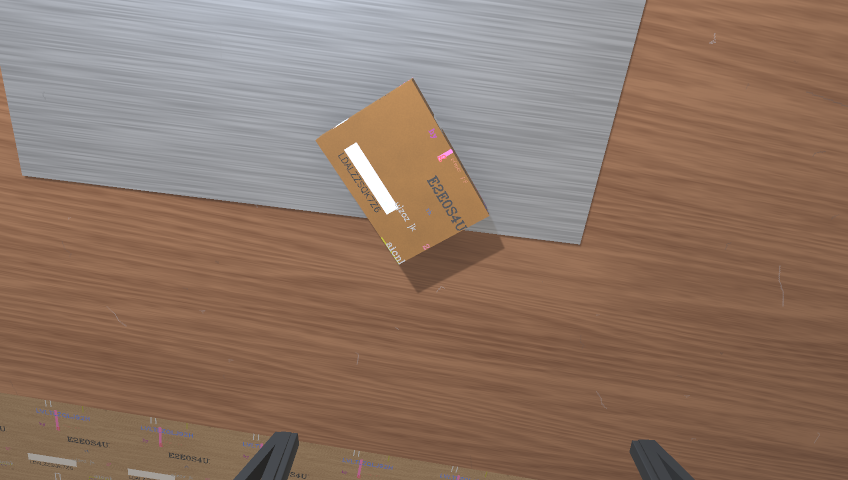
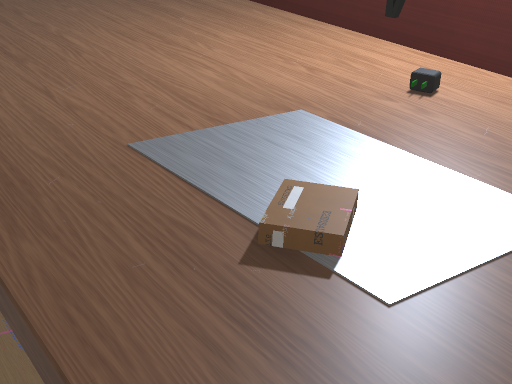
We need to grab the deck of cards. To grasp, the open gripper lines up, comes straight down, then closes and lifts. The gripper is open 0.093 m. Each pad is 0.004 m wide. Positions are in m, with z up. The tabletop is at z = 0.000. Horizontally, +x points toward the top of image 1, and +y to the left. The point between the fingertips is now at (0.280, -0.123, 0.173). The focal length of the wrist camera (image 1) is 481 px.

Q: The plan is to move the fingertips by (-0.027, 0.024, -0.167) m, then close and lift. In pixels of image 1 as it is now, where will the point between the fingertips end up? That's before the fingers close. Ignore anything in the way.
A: (408, 267)

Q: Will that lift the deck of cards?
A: No.

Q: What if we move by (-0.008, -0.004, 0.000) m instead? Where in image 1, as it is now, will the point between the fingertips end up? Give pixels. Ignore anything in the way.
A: (475, 464)

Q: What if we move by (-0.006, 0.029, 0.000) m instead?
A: (362, 455)

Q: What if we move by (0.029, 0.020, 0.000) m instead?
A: (388, 354)

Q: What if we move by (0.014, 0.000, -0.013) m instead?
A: (462, 372)

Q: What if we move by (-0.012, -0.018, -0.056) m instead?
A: (499, 356)

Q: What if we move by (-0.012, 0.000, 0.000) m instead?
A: (462, 473)
